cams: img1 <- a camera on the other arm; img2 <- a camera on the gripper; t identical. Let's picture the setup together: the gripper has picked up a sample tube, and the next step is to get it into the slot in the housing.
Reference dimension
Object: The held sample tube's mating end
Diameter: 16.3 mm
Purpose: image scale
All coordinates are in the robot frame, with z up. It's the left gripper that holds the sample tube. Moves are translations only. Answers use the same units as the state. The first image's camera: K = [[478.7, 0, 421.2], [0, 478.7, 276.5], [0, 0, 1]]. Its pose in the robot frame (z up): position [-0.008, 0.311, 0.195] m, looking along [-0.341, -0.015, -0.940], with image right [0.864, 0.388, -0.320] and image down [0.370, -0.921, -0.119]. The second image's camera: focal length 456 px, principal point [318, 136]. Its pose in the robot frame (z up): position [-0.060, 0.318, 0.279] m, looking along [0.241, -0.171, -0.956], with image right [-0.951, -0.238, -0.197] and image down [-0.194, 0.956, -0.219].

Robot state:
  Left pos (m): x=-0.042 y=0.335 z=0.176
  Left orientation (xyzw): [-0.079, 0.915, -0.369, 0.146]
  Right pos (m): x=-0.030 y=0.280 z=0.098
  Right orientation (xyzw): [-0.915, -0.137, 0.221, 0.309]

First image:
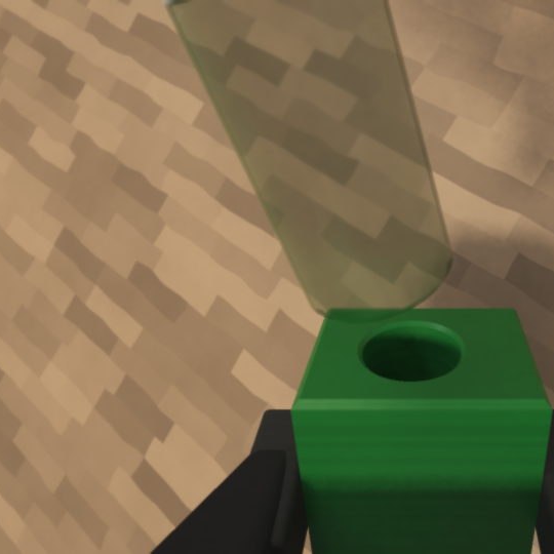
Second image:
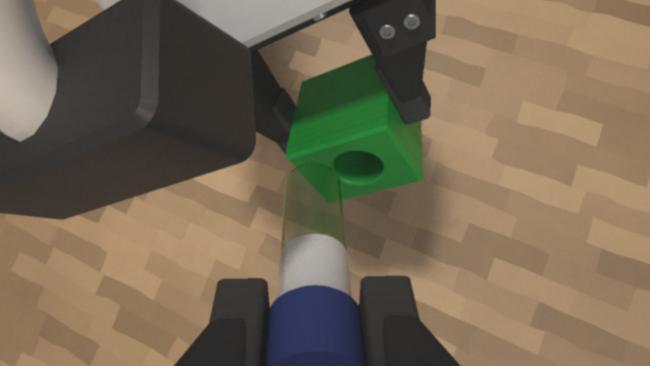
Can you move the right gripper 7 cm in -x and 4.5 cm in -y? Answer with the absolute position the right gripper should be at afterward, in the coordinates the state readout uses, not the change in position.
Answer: x=-0.100 y=0.235 z=0.098
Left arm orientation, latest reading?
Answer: [-0.079, 0.915, -0.369, 0.146]
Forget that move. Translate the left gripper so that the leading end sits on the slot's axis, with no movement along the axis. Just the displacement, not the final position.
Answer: x=-0.012 y=0.012 z=-0.025
